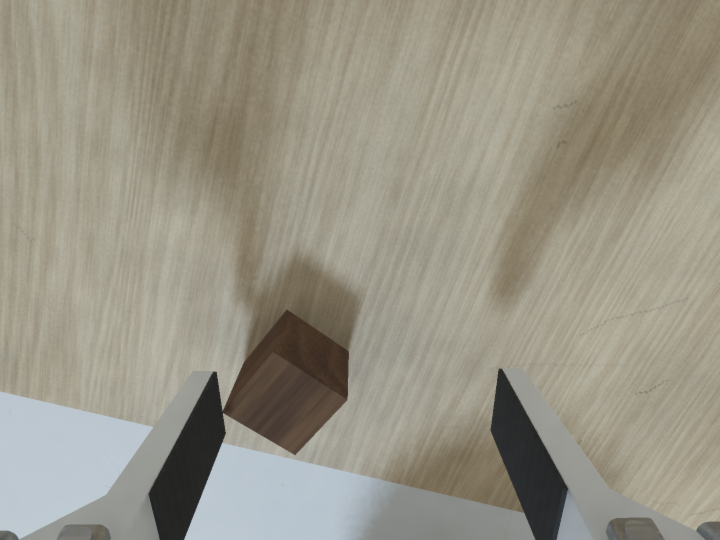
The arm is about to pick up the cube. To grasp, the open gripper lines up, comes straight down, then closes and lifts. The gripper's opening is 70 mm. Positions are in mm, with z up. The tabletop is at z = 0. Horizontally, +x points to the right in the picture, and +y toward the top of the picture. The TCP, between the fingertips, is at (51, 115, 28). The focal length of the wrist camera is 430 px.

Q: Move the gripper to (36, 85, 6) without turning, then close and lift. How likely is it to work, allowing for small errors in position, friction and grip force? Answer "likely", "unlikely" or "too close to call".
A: unlikely

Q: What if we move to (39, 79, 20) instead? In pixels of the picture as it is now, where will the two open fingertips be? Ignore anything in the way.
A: (202, 480) and (431, 477)

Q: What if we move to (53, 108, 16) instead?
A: (242, 395) and (483, 393)

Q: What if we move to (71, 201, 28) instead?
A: (275, 20) and (652, 18)
